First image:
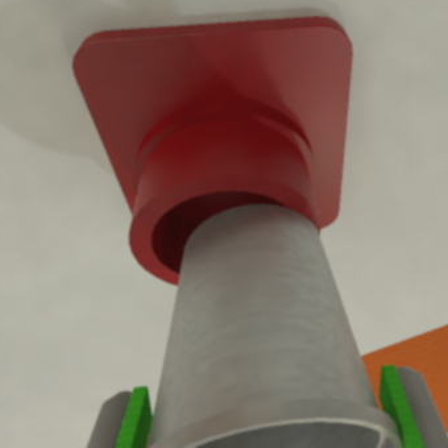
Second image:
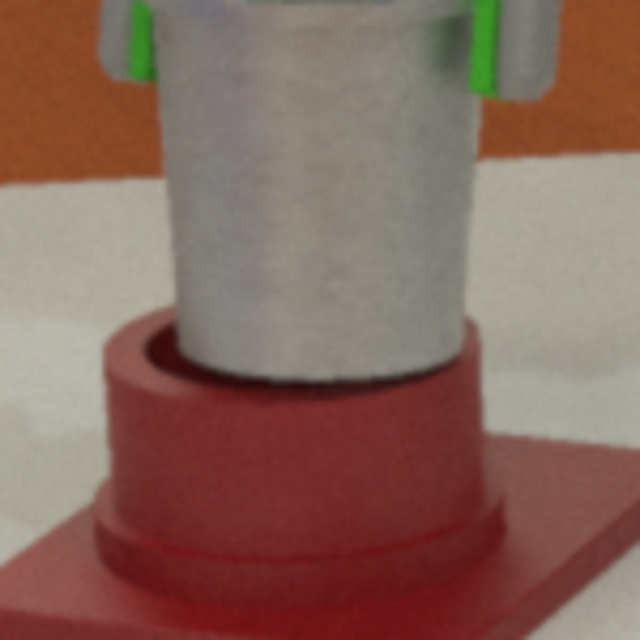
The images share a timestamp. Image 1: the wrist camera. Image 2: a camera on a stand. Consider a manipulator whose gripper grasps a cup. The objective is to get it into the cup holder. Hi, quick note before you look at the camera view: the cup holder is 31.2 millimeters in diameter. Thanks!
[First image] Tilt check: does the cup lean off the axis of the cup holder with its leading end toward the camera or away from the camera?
Away

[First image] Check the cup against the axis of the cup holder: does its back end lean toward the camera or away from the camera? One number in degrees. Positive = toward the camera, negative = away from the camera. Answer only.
5

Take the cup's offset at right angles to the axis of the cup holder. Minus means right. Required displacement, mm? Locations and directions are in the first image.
5.4 mm

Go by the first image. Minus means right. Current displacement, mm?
-5.4 mm

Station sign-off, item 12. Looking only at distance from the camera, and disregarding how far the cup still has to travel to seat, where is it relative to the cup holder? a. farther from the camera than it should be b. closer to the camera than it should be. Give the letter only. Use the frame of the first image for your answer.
a

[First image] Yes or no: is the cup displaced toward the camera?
No
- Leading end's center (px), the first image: [254, 253]
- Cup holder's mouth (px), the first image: [228, 241]
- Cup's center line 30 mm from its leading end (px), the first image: [266, 412]
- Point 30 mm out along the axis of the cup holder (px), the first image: [229, 405]
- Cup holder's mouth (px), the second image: [291, 343]
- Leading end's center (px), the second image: [320, 344]
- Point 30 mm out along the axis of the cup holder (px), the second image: [277, 59]
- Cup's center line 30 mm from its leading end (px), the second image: [320, 53]
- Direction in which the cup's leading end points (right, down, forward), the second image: [0.00, 0.92, 0.39]
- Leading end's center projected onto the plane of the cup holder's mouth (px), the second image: [321, 357]
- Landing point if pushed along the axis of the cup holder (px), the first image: [254, 248]

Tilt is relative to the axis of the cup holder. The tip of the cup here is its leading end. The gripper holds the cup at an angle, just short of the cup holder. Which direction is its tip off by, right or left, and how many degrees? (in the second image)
Left, 3 degrees
